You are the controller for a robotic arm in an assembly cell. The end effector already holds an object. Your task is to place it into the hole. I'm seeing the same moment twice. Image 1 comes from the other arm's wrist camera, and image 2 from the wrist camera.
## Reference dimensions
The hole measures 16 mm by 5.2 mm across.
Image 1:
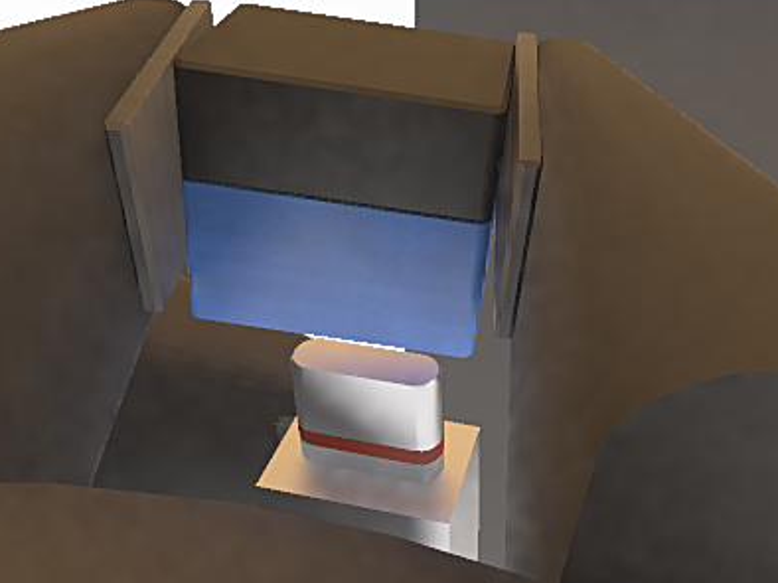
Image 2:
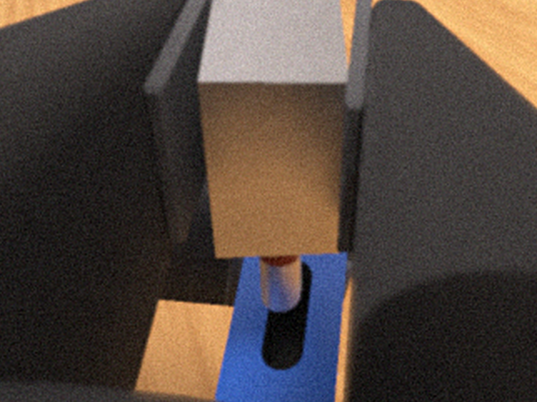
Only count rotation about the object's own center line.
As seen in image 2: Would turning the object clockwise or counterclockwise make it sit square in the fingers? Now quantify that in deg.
7° clockwise

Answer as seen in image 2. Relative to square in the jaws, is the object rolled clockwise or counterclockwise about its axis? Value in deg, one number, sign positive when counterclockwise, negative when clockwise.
7

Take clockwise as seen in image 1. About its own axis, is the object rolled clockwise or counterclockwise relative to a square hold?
Clockwise
